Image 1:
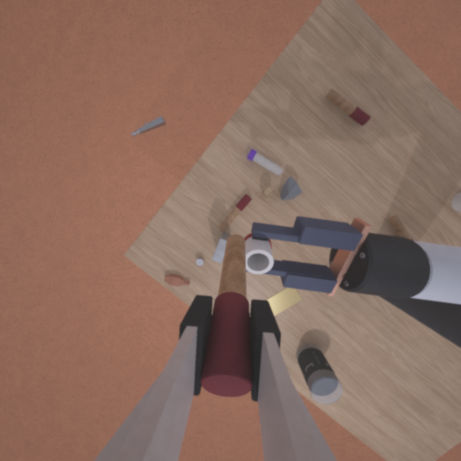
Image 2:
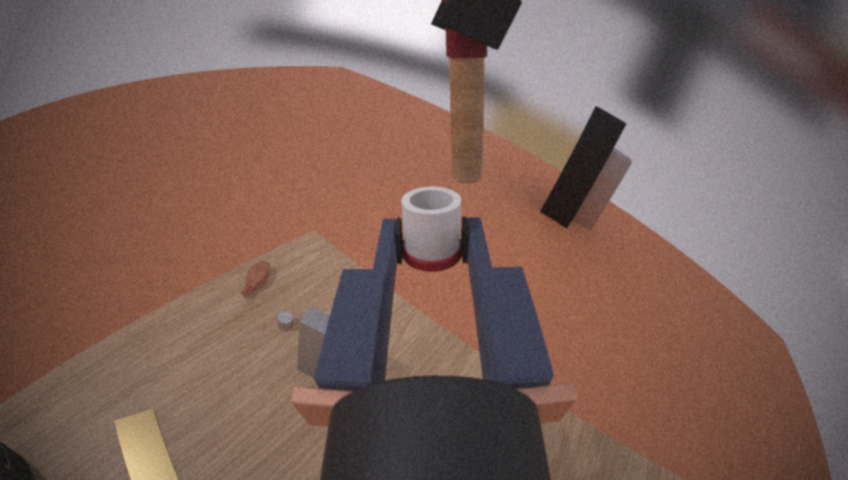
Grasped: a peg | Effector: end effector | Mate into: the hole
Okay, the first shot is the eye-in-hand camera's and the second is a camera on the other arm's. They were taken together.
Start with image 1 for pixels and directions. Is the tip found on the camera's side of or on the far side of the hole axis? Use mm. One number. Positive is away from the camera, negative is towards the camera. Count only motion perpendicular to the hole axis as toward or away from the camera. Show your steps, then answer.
Image 1: tip at (235, 241), hole at (258, 262)
Image 2: tip at (466, 178), hole at (431, 199)
Let g be the gap along the axis, d the offset away from image 1's camera, and s the offset to the right in image 1
s ≈ -19.2 mm
In image 1 it looks -18.4 mm out along the axis: 0.61 g + 0.79 d + 0.08 s = -18.4
In image 2 it looks 10.6 mm out along the axis: 0.89 g - 0.08 d - 0.45 s = 10.6
Solving: g = 0.3 mm, d = -21.6 mm
Answer: -21.6

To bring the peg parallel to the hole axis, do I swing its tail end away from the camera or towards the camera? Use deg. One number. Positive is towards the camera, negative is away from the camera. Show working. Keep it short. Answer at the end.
Tip at (235, 241)
50 mm back along its center line: (232, 287)
If it were straight, that would be at (230, 285)
The difference has a component of 1.8 px away from the camera
At about 1.27 px/mm, that's 1.8 / 1.27 = 1.4 mm
Its tail end leans asin(1.4 / 50) = 2° that way, so its tip points towards the camera
Answer: 2

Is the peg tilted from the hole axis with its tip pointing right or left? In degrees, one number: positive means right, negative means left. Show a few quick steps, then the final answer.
Tip at (235, 241)
50 mm back along its center line: (232, 287)
If it were straight, that would be at (230, 285)
The difference has a component of 1.8 px right
At about 1.7 px/mm, that's 1.8 / 1.7 = 1.1 mm
Its tail end leans asin(1.1 / 50) = 1° that way, so its tip points left
Answer: -1

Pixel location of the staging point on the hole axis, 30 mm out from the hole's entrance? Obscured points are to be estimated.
(260, 287)

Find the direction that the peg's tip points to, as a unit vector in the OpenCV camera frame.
[0.06, -0.48, 0.88]

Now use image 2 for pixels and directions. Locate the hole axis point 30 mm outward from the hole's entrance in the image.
(430, 135)

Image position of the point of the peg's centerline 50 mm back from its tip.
(467, 80)

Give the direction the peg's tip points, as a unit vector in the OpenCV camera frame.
[0.04, 0.80, 0.59]

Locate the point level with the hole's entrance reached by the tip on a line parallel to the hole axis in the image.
(466, 178)

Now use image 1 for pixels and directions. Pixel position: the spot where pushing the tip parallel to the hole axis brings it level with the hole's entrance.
(235, 241)
